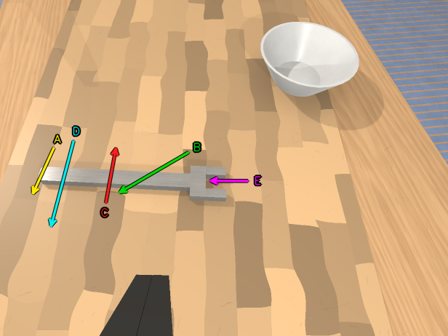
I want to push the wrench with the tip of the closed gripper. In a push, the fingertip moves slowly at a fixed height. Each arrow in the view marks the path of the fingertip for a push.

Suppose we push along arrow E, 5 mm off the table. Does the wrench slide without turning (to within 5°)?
Yes
